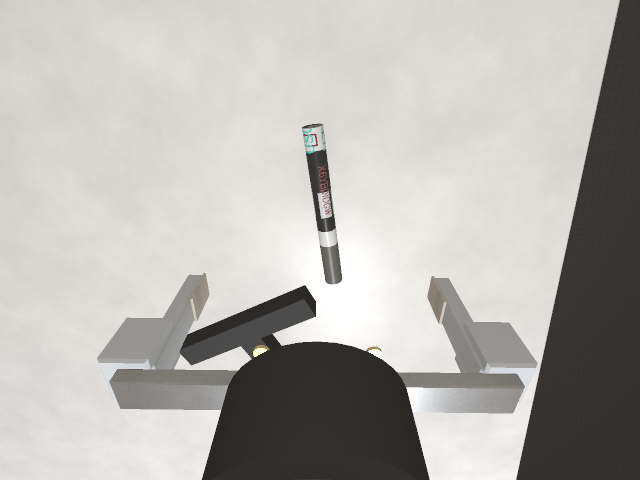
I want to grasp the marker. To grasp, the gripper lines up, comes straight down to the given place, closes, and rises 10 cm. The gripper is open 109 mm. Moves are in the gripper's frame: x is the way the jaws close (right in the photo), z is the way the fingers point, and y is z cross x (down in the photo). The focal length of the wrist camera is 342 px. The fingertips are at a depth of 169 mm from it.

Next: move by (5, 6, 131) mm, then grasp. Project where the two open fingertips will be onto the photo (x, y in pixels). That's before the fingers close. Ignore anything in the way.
(260, 196) and (391, 198)

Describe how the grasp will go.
It's held firmly, and lifts cleanly.
